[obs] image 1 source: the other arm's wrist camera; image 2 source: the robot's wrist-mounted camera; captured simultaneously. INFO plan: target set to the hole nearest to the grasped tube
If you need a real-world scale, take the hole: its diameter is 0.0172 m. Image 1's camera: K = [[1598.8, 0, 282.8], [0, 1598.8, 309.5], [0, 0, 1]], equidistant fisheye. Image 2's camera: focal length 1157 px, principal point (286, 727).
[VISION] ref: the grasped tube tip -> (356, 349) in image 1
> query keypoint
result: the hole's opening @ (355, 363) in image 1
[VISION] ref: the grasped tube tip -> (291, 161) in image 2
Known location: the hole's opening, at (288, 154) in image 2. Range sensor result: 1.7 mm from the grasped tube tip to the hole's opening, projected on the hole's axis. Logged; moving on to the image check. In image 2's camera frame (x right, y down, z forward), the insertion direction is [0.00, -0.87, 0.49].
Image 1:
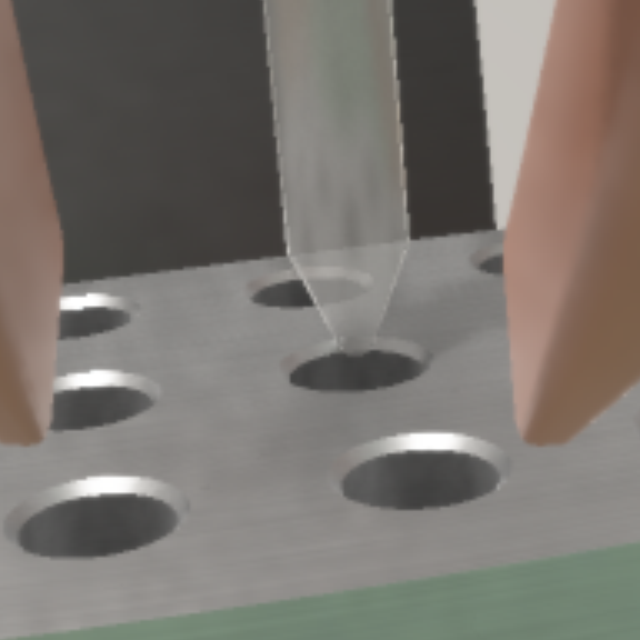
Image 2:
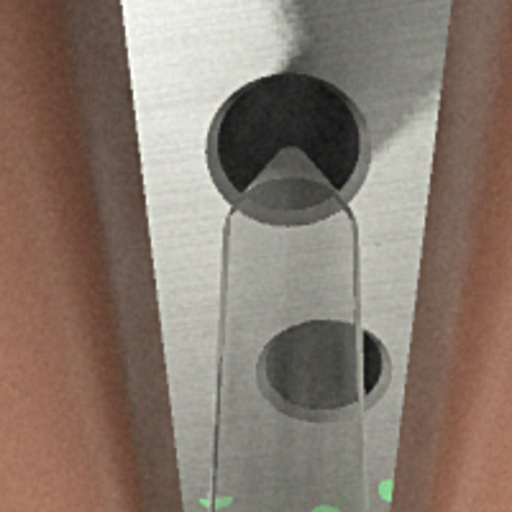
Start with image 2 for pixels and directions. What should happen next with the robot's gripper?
It's lined up and straight, so guide it straight in.
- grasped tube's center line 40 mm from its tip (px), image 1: (330, 39)
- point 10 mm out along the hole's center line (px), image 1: (349, 288)
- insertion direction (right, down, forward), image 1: [0.09, 0.95, 0.31]
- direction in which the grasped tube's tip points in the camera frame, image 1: [0.09, 0.95, 0.31]
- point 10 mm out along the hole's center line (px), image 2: (288, 209)
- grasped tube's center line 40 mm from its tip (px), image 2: (289, 409)
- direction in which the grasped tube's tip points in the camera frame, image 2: [0.01, -0.87, 0.49]
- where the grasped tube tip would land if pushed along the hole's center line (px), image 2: (291, 152)
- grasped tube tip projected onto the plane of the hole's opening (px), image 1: (357, 362)
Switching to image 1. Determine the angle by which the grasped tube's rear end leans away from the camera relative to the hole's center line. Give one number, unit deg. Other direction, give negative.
0
